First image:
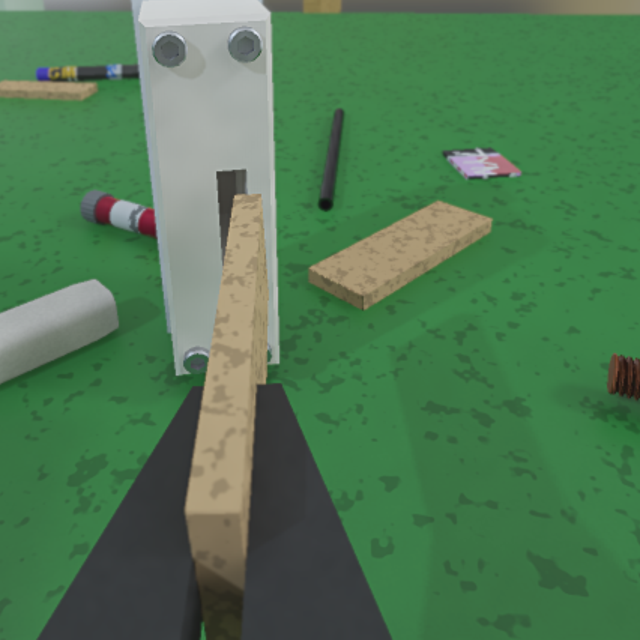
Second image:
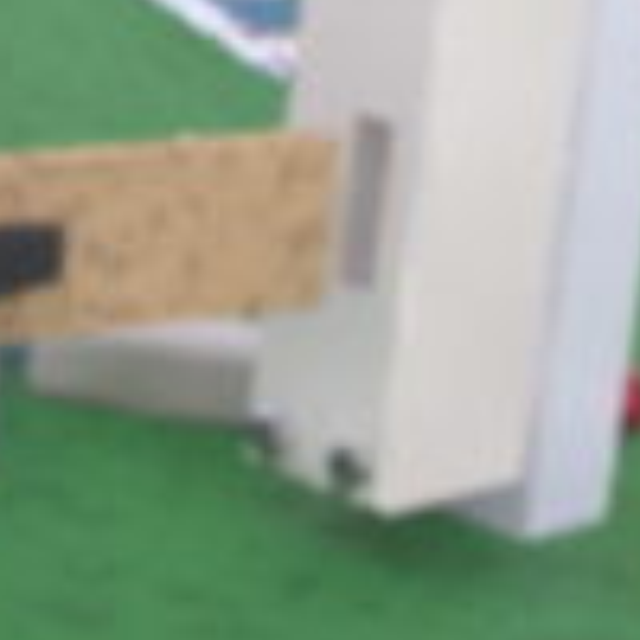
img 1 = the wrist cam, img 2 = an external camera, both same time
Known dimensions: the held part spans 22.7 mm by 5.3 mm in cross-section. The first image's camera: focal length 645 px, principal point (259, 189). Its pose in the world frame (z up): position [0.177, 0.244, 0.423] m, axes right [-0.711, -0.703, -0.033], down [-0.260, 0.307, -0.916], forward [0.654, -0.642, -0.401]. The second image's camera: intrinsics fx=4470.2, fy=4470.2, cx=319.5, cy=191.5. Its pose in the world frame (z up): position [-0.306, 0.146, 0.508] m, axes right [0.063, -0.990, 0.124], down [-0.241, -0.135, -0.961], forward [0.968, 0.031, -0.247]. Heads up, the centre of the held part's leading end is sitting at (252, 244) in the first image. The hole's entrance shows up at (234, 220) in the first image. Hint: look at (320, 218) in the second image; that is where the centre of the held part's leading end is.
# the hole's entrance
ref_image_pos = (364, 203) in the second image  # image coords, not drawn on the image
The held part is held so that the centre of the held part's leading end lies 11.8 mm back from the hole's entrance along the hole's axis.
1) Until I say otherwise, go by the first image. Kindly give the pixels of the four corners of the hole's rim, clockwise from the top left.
(216, 171), (246, 168), (250, 266), (222, 269)
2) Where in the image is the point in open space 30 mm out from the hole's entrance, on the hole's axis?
(251, 294)
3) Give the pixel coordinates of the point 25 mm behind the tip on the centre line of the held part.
(246, 317)
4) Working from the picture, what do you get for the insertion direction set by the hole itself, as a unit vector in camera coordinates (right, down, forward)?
[-0.14, -0.39, 0.91]
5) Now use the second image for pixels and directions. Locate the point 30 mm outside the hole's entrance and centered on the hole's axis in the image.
(213, 229)
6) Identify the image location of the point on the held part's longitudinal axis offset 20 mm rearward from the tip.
(200, 229)
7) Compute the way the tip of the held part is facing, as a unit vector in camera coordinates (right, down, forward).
[0.77, -0.07, 0.64]
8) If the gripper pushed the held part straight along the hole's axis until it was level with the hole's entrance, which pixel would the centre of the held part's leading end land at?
(378, 207)
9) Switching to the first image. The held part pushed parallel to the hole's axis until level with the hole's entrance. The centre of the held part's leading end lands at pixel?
(245, 219)
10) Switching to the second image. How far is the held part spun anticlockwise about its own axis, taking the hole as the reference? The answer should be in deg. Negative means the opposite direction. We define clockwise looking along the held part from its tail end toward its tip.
+2.1
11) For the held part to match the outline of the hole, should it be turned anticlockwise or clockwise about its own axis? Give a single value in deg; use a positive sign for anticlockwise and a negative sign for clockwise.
-2.1
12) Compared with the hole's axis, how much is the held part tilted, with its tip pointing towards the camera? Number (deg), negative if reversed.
+8.9
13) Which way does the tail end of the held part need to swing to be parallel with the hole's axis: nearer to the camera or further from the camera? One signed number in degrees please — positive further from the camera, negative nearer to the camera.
-8.9
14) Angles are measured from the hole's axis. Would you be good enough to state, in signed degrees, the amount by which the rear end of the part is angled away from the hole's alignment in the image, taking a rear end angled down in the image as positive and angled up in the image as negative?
-3.4°
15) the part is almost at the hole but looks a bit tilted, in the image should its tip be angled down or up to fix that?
its tip should be angled up.
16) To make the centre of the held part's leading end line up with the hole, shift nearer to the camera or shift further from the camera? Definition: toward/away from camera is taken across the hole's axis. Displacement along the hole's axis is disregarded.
Further
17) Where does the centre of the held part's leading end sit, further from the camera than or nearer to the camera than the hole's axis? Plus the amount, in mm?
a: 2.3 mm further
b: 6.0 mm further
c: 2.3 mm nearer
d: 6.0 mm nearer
c
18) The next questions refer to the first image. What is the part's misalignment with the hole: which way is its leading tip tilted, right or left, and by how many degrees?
Right, 9.4 degrees
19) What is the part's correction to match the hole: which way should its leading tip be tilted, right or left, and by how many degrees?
Left, 9.4 degrees
